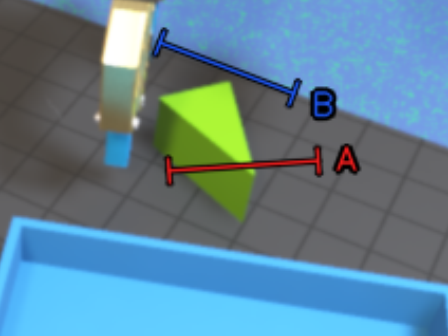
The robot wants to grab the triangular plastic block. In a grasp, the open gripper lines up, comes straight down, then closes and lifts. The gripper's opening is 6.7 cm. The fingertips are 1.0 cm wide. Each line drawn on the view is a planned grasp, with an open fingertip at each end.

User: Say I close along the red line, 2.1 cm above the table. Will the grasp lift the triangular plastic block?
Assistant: Yes
